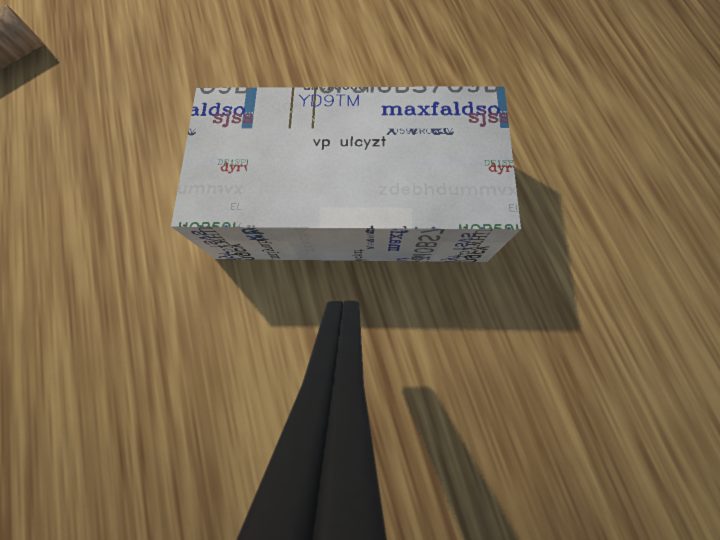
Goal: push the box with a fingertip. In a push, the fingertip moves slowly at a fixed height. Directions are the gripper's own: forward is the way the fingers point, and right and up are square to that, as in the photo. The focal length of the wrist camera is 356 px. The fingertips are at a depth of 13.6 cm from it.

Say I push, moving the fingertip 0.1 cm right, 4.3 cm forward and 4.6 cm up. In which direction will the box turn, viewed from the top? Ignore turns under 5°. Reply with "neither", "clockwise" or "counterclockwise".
neither
